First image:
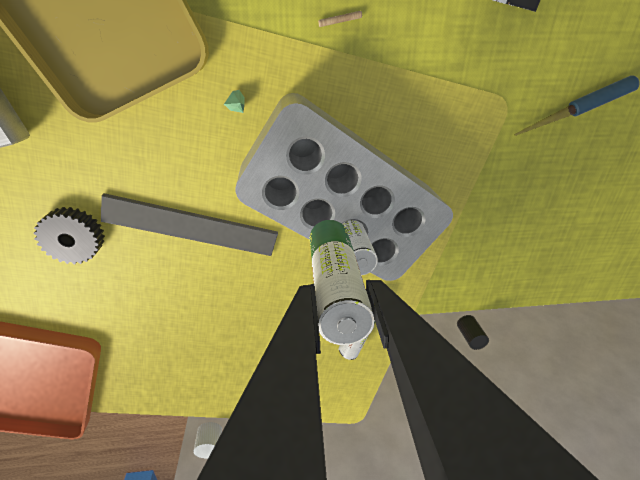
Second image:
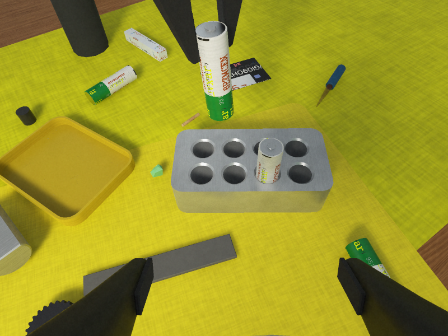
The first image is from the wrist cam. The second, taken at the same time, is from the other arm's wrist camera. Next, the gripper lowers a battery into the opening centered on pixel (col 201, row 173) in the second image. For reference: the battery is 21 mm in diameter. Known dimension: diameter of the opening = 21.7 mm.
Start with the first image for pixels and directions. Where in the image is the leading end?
[328, 237]
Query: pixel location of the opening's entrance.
[280, 193]
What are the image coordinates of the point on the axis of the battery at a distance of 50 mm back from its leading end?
[340, 292]
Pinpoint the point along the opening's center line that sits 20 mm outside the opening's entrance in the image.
[281, 205]
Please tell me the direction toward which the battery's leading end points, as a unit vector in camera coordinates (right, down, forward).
[-0.07, -0.46, 0.88]
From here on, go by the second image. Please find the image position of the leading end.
[220, 112]
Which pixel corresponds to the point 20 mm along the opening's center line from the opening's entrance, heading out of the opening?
[199, 160]
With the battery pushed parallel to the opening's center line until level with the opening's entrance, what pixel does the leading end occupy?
[223, 160]
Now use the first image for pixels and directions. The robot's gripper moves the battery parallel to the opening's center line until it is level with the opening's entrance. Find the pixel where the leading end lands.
[316, 190]
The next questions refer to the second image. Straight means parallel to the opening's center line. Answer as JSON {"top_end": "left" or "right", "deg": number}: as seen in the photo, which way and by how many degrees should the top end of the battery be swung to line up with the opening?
{"top_end": "right", "deg": 3}
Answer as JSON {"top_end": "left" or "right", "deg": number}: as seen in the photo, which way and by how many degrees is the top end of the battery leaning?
{"top_end": "left", "deg": 3}
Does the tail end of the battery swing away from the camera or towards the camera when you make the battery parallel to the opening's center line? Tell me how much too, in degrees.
Towards, 1 degree
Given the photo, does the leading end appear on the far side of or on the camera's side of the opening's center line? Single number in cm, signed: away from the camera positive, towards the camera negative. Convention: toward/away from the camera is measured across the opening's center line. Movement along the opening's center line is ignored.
1.26
